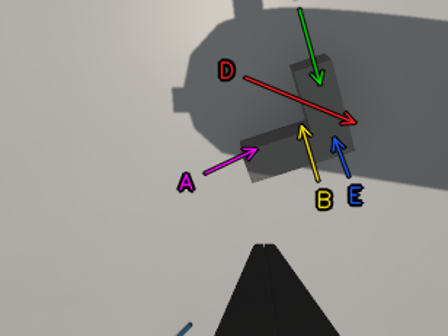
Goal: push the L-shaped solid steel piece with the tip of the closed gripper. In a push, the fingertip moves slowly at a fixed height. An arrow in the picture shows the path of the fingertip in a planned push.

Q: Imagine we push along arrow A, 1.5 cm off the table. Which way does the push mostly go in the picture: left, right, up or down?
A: right

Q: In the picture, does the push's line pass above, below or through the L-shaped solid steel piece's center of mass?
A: Through it

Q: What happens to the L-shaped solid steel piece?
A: It slides along with almost no turn.
